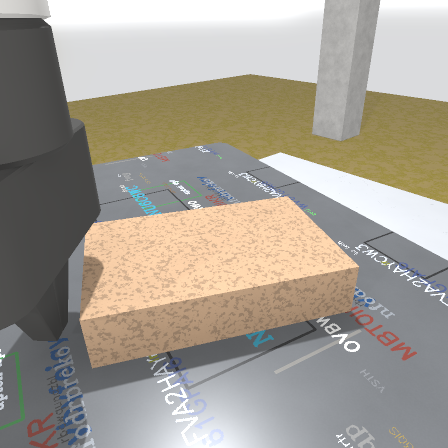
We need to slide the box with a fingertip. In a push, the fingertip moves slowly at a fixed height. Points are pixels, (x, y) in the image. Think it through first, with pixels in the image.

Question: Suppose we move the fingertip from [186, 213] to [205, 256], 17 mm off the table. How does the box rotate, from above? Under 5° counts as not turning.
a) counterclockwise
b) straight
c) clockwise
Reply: Center of mass: [209, 264]
Looking along the push, its line passes 1 mm right of the center of mass.
That leaves almost no lever to turn it.
Answer: b
